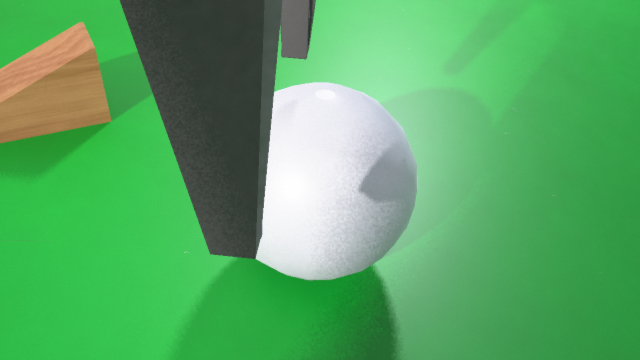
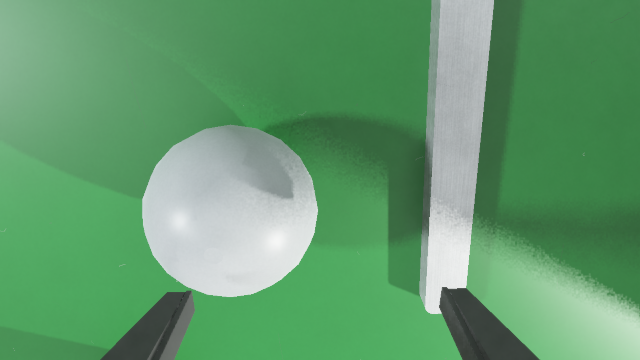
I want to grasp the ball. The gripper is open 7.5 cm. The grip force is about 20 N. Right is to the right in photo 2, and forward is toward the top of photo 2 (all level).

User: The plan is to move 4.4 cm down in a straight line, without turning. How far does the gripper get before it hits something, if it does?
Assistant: About 1.0 cm
